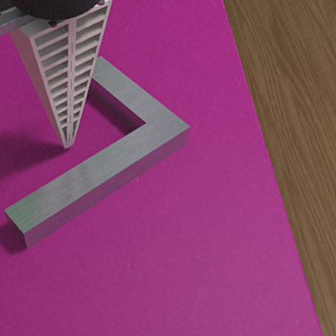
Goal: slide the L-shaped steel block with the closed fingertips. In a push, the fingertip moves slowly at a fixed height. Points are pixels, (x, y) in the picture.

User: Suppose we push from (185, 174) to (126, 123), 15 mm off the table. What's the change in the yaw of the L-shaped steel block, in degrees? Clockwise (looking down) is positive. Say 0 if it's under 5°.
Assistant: -21
